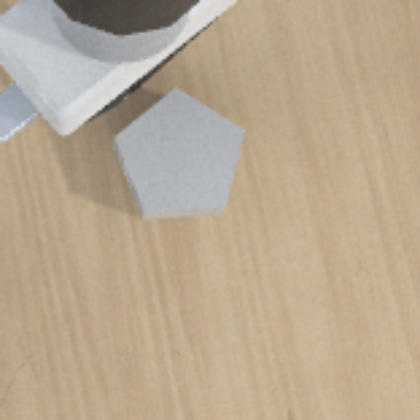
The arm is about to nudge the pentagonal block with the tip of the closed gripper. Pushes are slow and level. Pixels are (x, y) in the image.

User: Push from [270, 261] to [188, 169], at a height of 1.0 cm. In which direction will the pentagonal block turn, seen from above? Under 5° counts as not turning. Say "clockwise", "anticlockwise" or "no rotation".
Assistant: no rotation
